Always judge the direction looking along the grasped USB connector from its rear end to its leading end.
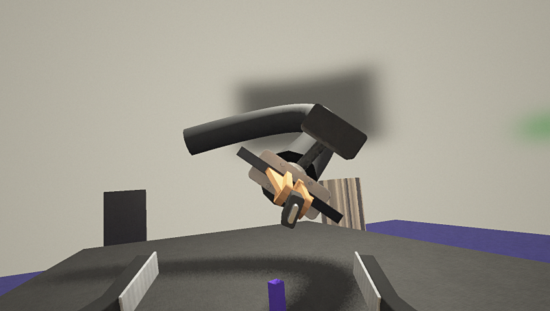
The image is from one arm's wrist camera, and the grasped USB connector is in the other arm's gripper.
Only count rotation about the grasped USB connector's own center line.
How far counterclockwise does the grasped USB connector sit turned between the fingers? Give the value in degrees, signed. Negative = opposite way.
-12

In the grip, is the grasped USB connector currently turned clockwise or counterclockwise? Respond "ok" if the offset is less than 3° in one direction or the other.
clockwise
